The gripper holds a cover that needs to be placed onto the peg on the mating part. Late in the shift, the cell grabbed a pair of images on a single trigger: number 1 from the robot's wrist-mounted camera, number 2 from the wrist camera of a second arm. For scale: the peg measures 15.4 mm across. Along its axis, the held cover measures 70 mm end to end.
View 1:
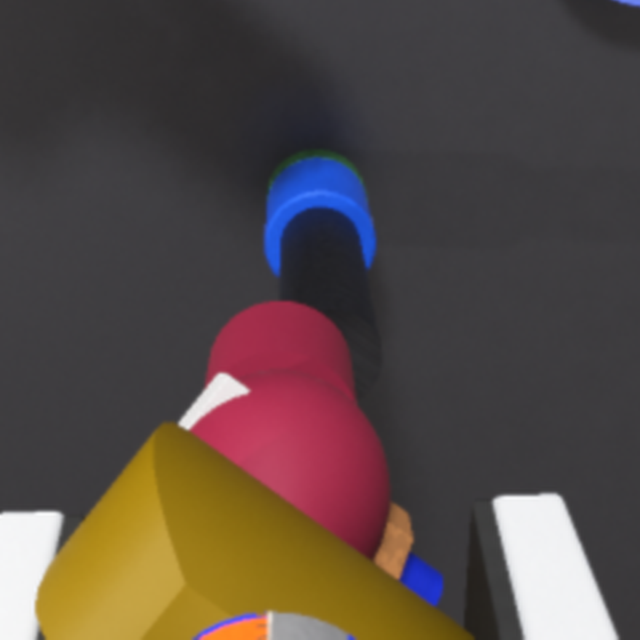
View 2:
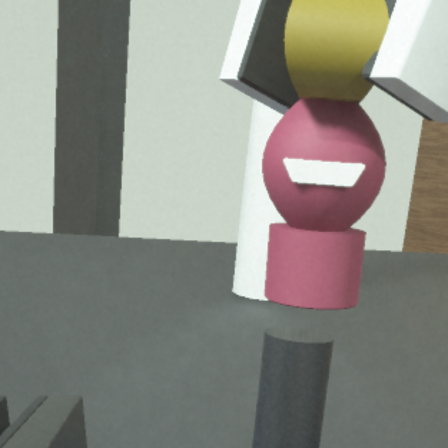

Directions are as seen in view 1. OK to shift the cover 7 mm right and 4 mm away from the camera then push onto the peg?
Not yet. Tilt the cover's rear end 2.2° away from the camera, pivoting on its leading end. Then make that move, and guide it straight on.
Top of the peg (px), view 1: [330, 358]
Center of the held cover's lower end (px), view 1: [280, 368]
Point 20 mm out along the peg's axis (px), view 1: [336, 442]
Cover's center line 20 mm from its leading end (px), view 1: [278, 454]
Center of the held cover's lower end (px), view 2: [310, 300]
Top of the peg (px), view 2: [299, 334]
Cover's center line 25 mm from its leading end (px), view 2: [322, 173]
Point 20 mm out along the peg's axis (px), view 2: [310, 241]
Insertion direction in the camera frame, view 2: [-0.10, 0.94, 0.31]
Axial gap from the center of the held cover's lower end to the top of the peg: 9 mm
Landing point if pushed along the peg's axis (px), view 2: [305, 342]
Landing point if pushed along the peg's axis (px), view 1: [280, 335]

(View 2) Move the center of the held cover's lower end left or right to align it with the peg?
Left

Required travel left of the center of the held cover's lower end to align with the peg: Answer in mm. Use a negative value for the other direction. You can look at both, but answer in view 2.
2
